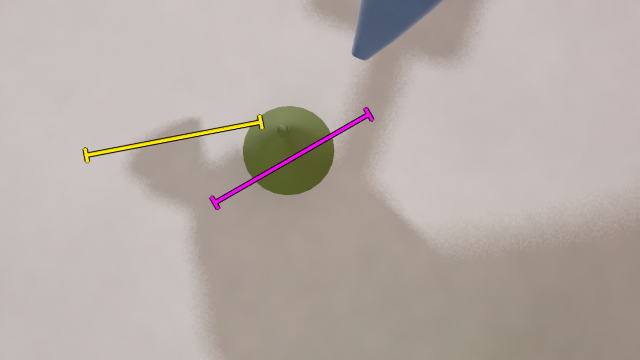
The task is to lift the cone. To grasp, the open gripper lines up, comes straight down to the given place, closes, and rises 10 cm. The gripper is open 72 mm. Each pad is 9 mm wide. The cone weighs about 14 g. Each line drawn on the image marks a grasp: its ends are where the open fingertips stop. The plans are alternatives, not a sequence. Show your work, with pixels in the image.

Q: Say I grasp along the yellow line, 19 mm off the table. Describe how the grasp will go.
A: Open fingertips: [86, 155] and [260, 122]
Way in: a finger hits the cone at [271, 126].
Answer: A finger hits the cone on the way in.

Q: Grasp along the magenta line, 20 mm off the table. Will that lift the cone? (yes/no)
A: Open fingertips: [214, 202] and [368, 114]
Way in: clear.
The fingers overlap it by 8 mm from their tips.
They meet a corner or a slope.
That's too steep for friction to hold.
Answer: no
